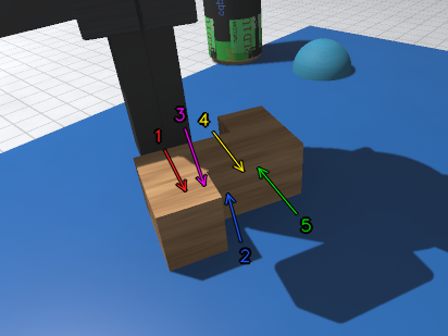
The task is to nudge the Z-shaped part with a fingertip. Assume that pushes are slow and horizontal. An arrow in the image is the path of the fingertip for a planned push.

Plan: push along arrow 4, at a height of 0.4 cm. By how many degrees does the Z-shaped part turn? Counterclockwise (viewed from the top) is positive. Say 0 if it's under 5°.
-16
